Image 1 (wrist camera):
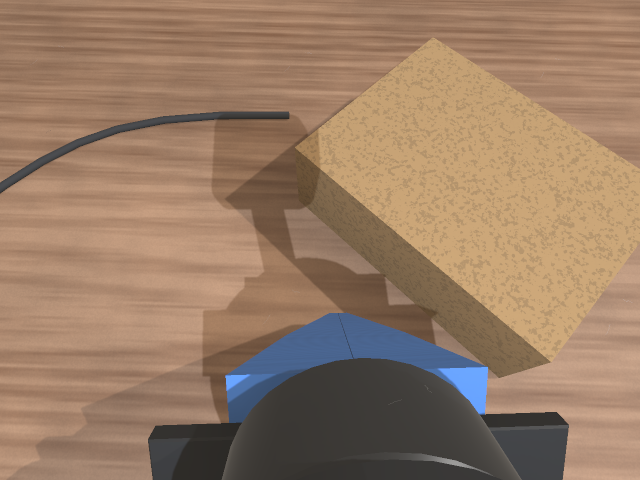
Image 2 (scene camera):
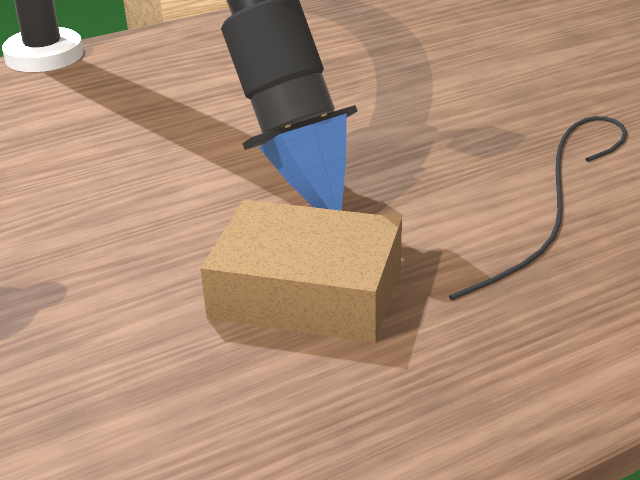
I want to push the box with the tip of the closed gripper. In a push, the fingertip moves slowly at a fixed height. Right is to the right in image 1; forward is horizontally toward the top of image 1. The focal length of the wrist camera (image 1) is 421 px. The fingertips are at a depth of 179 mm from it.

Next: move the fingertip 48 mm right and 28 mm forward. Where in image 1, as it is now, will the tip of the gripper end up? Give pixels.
[443, 269]

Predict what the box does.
It slides, and turns counterclockwise by about 10° (seen from above).

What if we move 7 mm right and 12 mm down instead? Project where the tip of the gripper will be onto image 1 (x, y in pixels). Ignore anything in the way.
[353, 337]
